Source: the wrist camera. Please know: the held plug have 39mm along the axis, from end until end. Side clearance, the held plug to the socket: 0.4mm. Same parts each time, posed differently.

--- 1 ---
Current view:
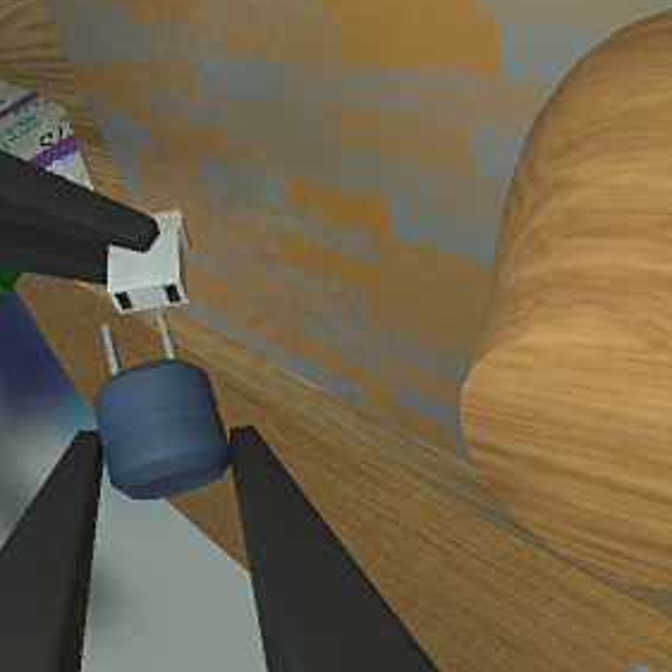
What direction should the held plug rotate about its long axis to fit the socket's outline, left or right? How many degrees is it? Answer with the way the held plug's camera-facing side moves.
1° left
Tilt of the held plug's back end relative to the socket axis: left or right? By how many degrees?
13° right
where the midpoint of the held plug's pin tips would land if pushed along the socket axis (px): (133, 274)

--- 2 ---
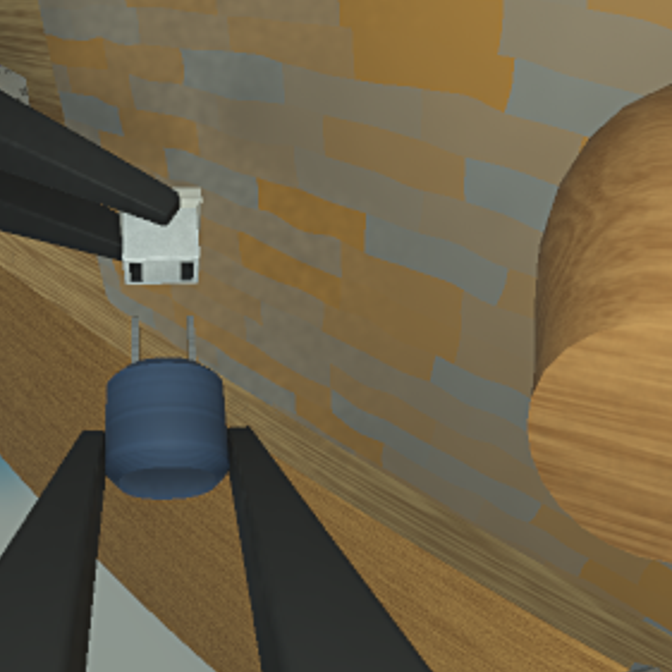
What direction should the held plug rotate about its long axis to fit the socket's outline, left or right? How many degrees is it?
0°
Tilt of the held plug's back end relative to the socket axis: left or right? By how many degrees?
0°
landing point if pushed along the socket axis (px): (161, 272)

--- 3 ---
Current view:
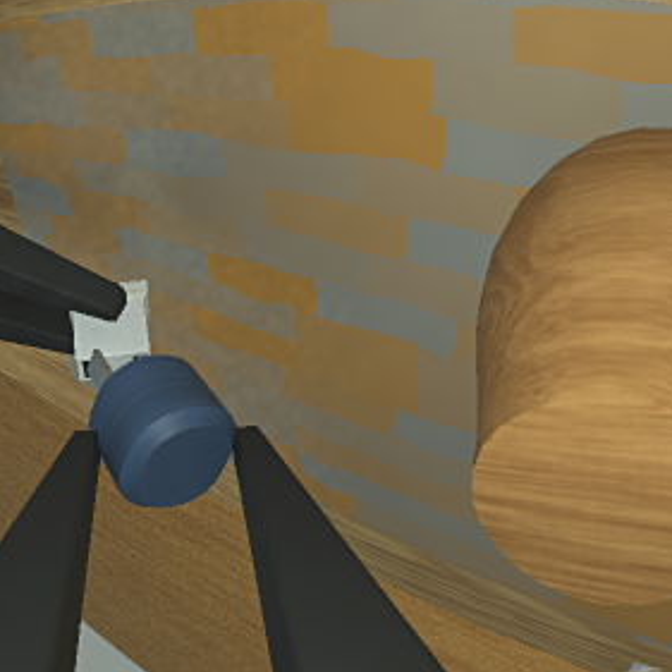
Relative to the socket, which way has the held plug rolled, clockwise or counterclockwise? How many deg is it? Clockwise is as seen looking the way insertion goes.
28° clockwise
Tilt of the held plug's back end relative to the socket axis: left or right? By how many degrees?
17° right
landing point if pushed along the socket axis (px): (115, 353)

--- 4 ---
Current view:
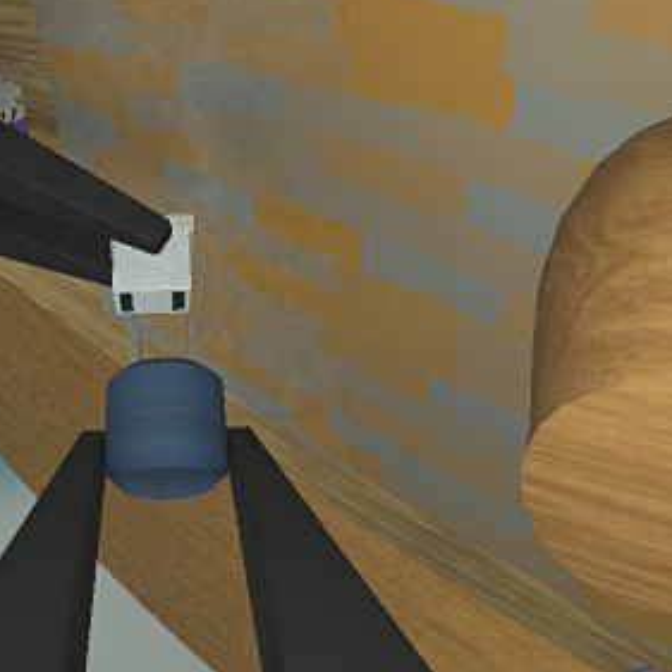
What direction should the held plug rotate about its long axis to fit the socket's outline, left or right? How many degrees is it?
0°
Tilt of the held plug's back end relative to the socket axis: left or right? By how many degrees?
0°
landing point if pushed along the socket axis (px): (162, 297)

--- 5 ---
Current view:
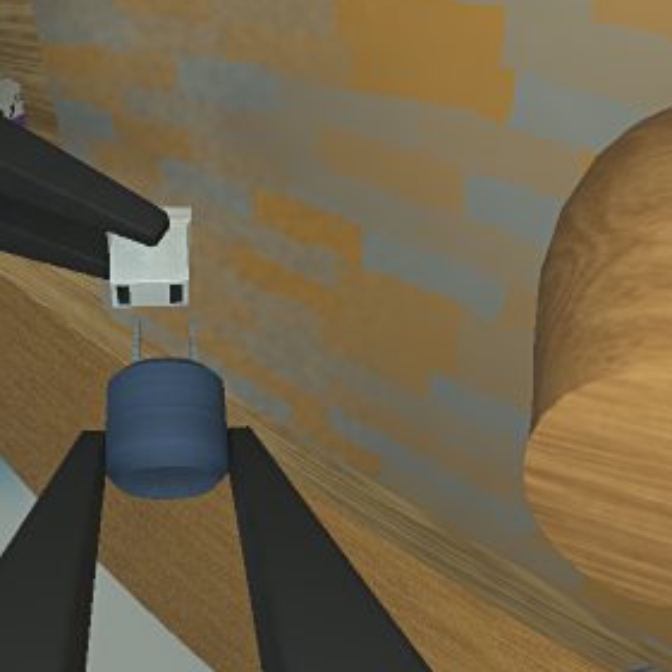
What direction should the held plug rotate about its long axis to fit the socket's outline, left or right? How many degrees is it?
0°
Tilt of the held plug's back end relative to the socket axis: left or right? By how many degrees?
1° left
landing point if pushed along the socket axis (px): (163, 295)

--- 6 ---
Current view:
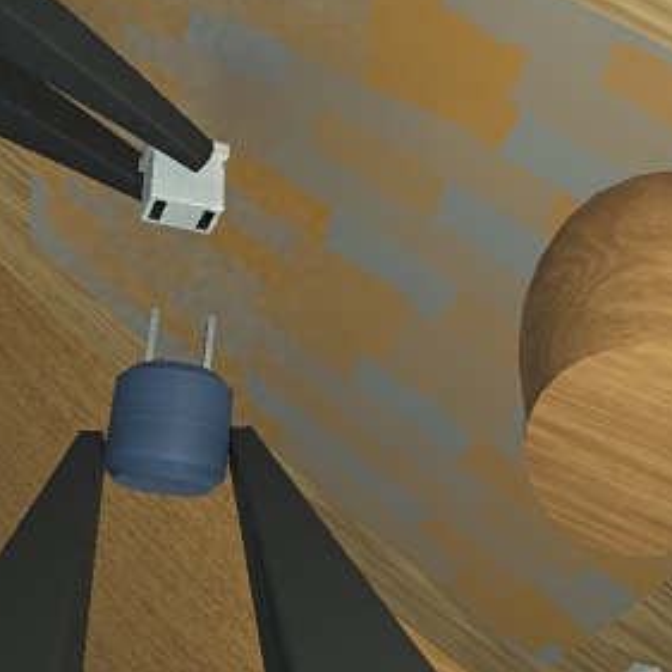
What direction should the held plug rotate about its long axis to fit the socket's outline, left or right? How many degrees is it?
13° right
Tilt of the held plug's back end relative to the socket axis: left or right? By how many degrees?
5° left
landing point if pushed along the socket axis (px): (186, 220)

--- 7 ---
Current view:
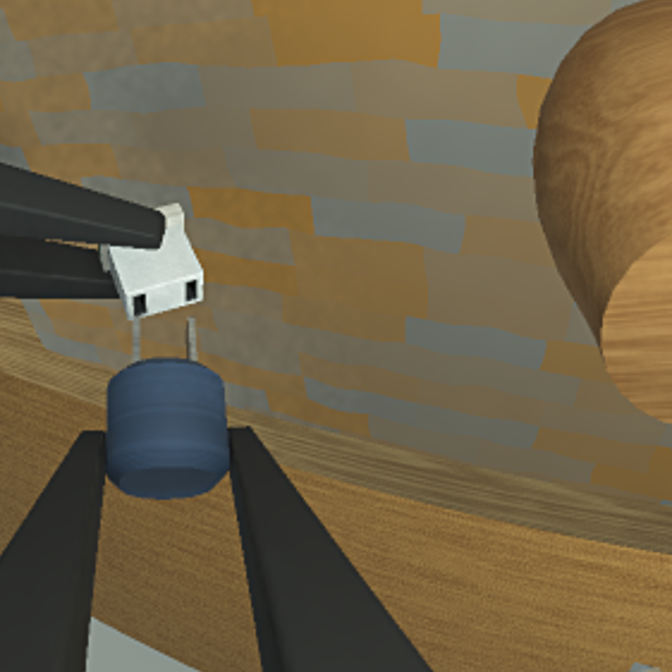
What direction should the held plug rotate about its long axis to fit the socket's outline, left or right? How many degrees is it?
5° left
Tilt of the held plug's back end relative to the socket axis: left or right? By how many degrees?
17° left
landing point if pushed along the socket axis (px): (157, 309)

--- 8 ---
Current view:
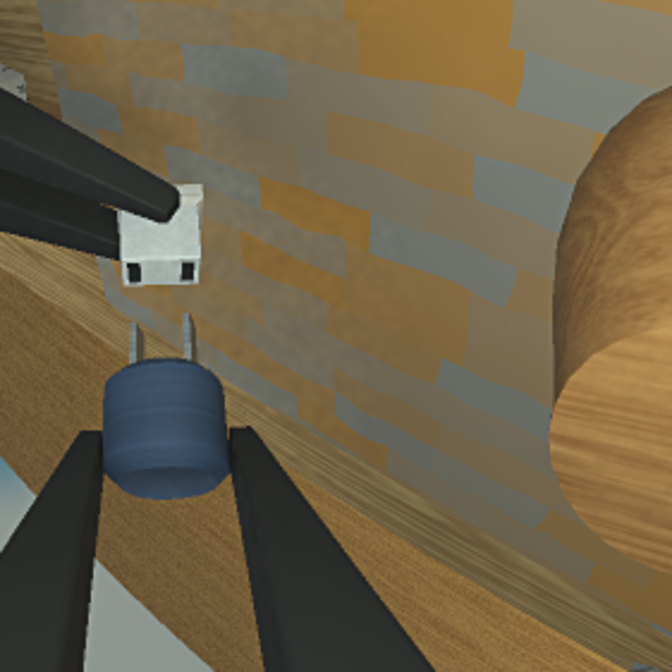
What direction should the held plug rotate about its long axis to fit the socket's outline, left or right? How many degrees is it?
15° right
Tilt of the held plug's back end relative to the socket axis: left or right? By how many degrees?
0°
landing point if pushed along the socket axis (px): (161, 285)
